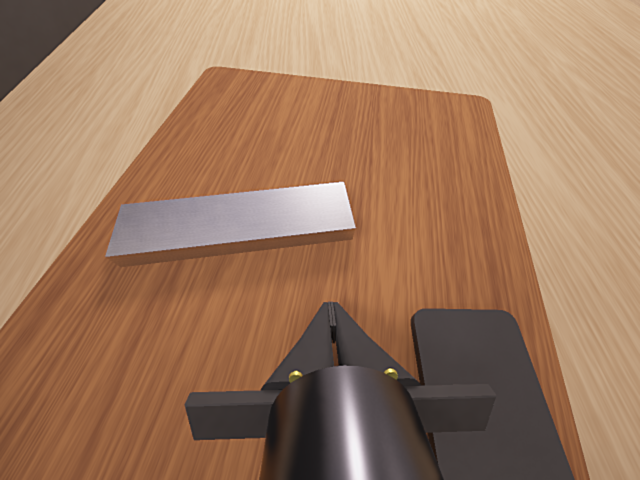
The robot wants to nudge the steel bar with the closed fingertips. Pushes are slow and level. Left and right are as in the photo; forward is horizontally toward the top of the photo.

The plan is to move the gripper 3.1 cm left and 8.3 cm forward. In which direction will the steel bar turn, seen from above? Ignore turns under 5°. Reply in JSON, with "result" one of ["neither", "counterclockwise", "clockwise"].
{"result": "counterclockwise"}

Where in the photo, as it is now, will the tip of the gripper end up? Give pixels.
(289, 206)
